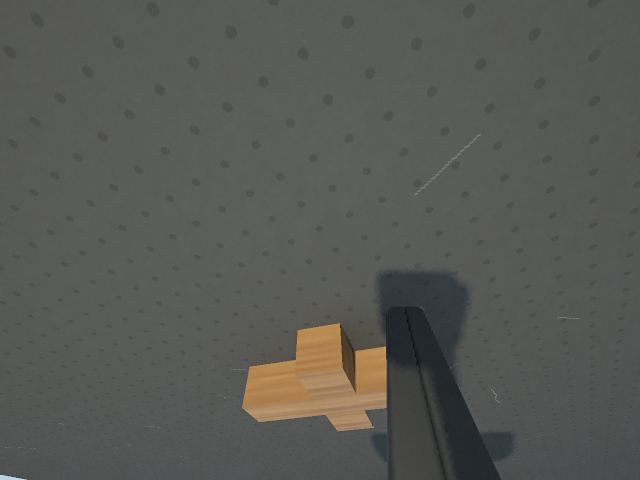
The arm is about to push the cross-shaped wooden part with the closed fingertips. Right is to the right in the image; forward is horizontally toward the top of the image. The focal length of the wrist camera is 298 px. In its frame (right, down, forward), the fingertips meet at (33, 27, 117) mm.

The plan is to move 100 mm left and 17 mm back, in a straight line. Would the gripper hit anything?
No

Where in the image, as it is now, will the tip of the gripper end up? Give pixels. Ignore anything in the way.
(166, 333)

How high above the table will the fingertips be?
9 mm

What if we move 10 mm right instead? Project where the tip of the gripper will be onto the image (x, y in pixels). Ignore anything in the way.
(429, 309)
